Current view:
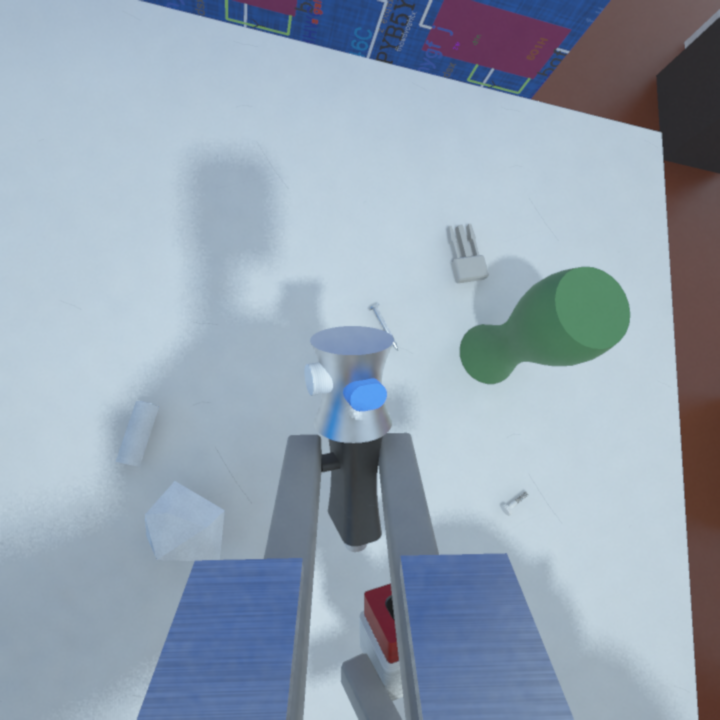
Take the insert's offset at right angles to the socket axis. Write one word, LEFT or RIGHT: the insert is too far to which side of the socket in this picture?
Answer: LEFT

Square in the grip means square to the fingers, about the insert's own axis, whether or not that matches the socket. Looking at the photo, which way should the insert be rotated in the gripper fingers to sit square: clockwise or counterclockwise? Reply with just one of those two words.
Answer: clockwise

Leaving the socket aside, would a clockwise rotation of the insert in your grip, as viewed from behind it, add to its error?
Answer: No

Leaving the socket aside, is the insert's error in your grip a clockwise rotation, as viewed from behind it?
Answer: No

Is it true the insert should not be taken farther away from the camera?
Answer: Yes
